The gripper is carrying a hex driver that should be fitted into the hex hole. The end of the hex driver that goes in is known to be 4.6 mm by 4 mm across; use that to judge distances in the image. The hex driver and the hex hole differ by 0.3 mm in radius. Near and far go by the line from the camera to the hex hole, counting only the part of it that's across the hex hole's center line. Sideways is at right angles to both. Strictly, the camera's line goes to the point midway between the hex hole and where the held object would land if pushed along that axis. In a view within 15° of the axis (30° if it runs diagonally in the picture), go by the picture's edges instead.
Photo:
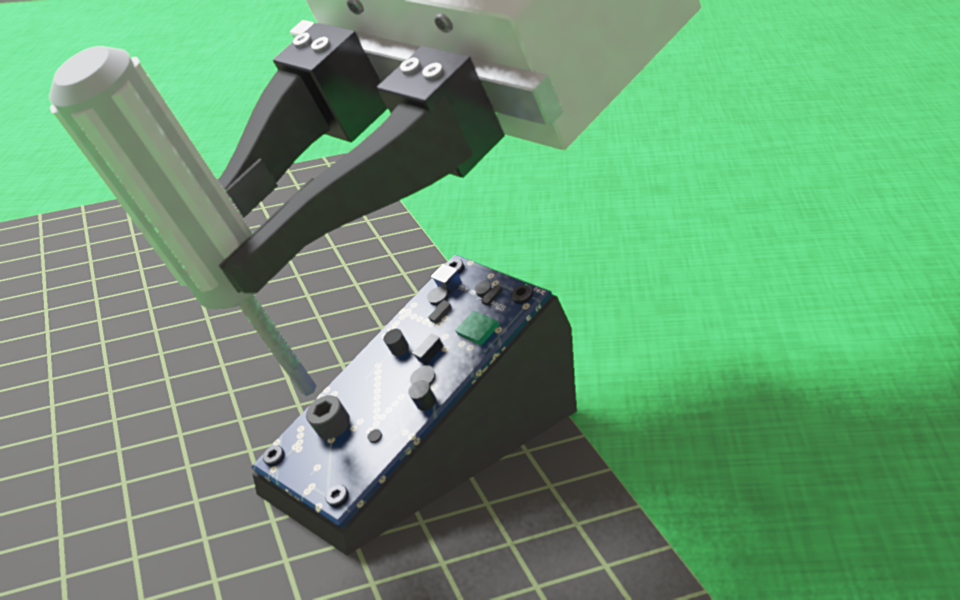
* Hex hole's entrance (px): (322, 408)
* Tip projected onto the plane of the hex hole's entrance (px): (322, 408)
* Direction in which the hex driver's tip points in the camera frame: [0.35, 0.68, 0.65]
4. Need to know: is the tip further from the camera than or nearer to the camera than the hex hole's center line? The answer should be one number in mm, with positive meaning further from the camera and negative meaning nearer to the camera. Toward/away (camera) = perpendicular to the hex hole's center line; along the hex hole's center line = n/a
0.0
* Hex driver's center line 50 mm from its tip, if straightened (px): (214, 255)
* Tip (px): (309, 390)
